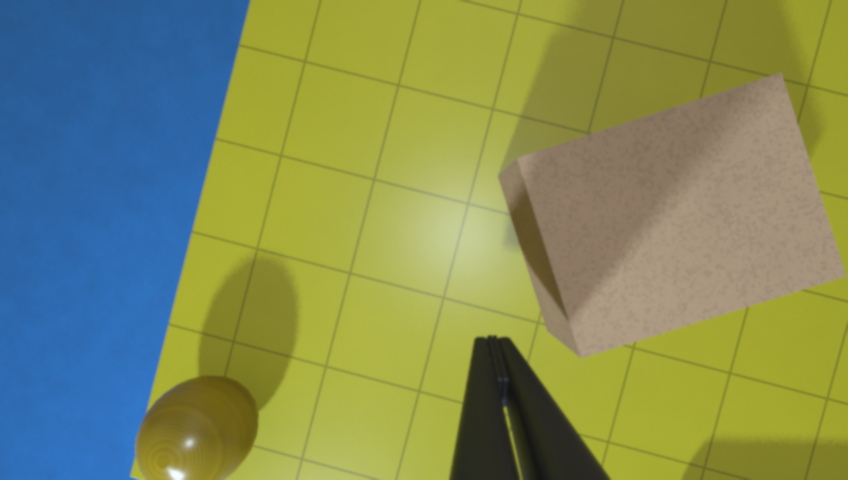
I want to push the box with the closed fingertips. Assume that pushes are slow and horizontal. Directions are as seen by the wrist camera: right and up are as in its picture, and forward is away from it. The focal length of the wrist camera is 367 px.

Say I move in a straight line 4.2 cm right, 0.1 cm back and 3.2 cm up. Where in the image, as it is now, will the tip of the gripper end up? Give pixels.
(604, 264)

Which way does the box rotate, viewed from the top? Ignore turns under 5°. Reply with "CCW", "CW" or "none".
none
